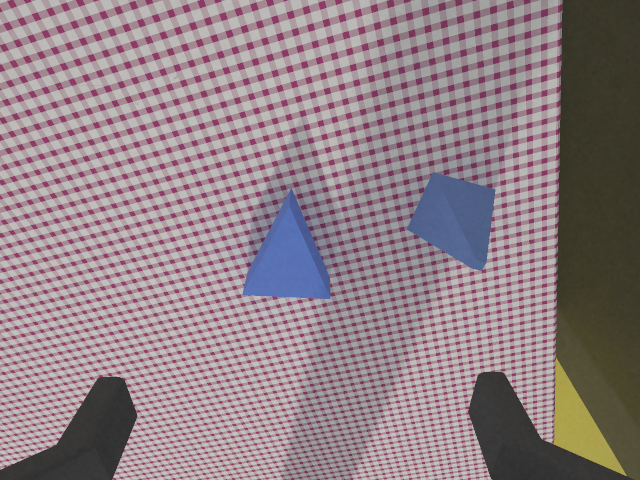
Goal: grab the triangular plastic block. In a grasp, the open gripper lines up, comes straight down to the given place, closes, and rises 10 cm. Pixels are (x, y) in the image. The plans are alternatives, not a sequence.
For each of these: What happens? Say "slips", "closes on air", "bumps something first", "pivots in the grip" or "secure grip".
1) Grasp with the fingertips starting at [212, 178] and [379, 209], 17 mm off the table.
secure grip
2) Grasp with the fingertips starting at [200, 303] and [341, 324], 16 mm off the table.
closes on air
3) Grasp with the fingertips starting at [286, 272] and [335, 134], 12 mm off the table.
bumps something first
